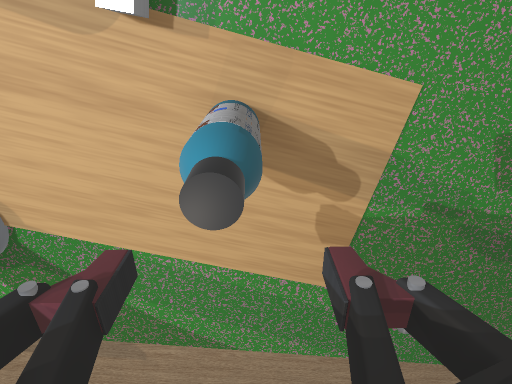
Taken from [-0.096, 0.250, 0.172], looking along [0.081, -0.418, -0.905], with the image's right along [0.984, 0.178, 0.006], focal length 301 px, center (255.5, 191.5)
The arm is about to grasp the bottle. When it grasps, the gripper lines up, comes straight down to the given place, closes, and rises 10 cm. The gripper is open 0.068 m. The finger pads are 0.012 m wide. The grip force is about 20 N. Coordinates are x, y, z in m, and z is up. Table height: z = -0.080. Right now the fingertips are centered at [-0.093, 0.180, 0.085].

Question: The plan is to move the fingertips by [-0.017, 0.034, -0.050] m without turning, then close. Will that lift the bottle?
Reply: No

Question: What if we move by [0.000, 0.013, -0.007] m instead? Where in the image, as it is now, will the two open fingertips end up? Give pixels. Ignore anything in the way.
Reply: [142, 222] and [328, 219]

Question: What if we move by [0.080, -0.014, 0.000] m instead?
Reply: [337, 318] and [506, 315]

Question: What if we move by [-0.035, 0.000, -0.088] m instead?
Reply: [128, 163] and [238, 162]

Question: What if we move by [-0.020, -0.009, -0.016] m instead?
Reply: [99, 249] and [262, 247]

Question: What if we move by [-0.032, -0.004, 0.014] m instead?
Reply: [17, 285] and [231, 282]

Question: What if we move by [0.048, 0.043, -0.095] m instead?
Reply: [273, 116] and [386, 115]
